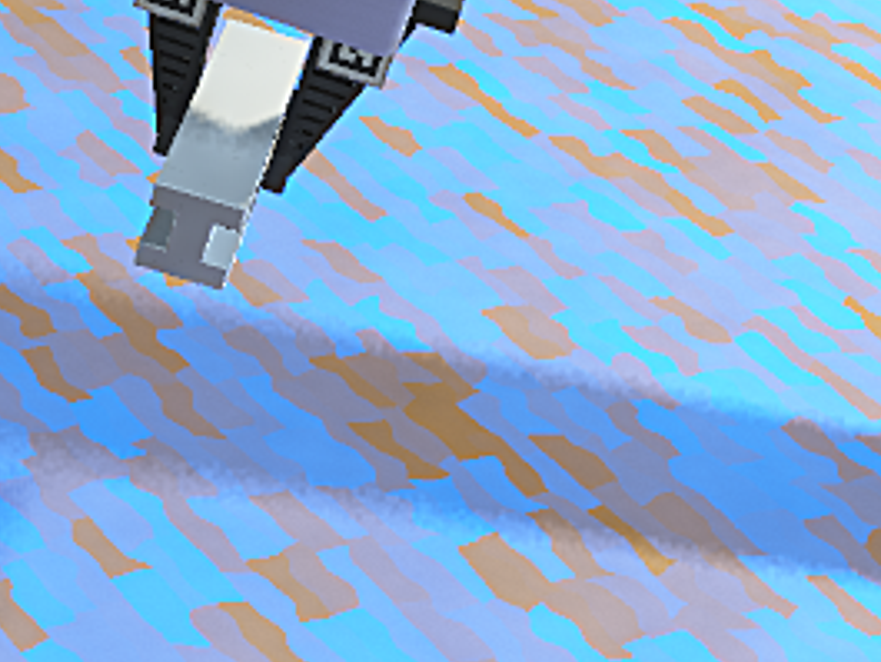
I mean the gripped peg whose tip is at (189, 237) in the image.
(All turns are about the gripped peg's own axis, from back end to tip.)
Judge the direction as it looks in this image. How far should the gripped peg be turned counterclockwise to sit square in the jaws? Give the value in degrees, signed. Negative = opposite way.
-2
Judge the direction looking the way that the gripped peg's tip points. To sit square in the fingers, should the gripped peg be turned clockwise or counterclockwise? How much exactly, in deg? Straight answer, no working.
2 deg counterclockwise
